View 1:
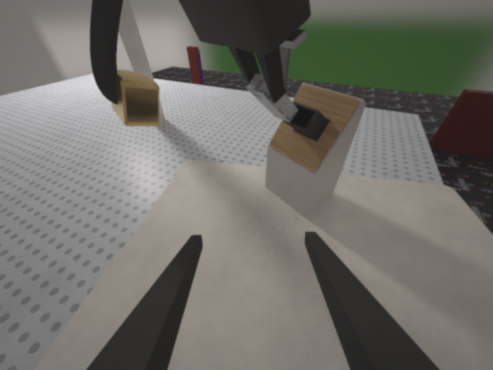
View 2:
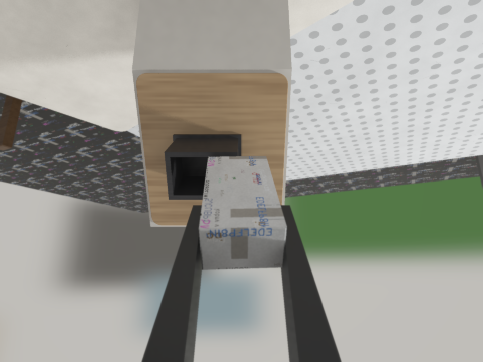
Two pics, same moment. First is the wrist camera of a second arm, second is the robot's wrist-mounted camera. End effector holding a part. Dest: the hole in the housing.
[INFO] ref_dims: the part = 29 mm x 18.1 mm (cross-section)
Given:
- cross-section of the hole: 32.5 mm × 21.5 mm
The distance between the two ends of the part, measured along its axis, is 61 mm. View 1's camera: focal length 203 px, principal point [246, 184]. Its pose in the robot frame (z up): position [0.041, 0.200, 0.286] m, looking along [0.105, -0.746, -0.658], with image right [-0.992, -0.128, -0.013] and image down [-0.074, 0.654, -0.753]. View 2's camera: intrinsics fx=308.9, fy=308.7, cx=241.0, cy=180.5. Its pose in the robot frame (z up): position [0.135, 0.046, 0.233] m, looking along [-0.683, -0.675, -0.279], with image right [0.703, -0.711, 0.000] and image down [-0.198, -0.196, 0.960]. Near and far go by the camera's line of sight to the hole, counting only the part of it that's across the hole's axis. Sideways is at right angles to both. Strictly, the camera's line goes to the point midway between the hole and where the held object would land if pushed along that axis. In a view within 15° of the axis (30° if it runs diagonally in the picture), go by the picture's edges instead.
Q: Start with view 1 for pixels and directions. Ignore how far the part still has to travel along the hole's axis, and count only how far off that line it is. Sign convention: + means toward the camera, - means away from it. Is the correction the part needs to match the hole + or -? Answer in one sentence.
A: The correction is +.
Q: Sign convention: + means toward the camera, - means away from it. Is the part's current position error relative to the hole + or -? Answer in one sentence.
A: The error is -.
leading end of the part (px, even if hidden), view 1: [286, 113]
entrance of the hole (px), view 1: [299, 116]
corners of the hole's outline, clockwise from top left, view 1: [294, 104], [315, 111], [305, 128], [285, 120]
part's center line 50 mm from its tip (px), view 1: [264, 89]
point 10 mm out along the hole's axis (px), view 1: [296, 112]
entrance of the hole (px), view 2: [202, 176]
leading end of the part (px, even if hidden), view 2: [237, 172]
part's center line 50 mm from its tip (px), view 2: [241, 230]
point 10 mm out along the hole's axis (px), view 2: [199, 183]
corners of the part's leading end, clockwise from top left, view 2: [209, 157], [264, 156], [263, 186], [210, 187]
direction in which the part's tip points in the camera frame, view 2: [-0.04, -0.46, 0.89]
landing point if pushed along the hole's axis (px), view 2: [237, 170]
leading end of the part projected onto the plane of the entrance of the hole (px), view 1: [287, 114]
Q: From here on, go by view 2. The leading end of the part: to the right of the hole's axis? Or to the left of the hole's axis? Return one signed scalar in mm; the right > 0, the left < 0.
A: 17.5
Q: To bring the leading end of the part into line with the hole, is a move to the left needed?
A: yes
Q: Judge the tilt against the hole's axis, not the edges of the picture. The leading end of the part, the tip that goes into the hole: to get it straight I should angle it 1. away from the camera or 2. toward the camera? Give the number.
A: 1
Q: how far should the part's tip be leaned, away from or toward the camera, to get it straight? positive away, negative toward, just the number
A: +6°
